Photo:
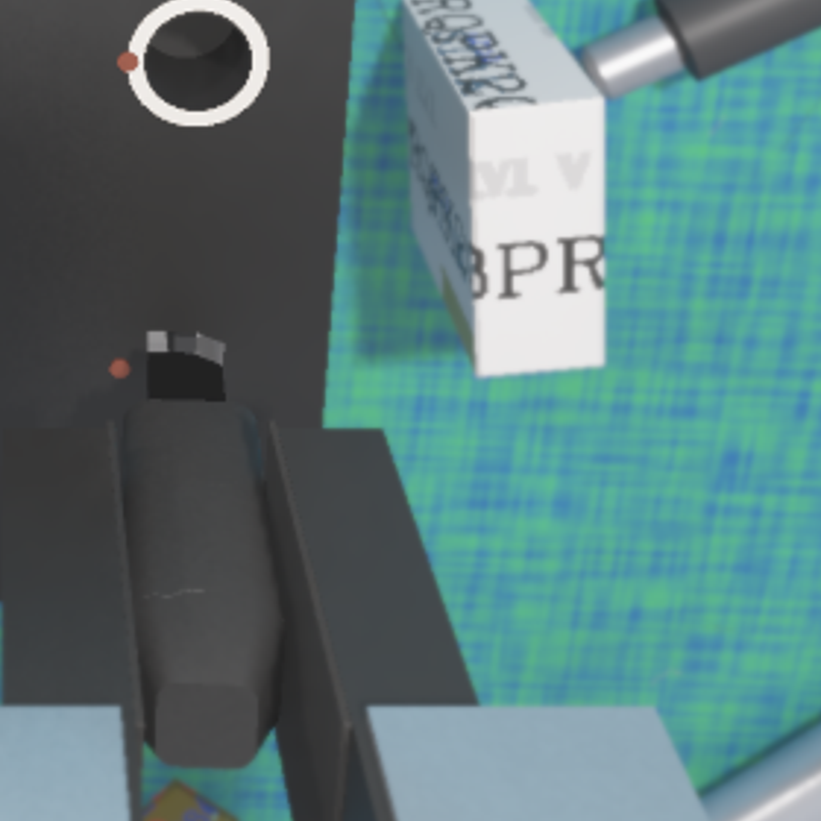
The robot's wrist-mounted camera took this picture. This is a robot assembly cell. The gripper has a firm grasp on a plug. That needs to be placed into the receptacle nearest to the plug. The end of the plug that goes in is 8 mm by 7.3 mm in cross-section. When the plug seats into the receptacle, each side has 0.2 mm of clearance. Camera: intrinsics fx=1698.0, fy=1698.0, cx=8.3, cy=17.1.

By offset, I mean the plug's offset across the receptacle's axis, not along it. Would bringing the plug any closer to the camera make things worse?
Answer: Yes
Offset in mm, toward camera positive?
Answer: 1 mm
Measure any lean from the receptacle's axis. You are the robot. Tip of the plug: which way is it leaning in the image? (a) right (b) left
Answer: a
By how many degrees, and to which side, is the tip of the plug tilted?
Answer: 2.0° to the right
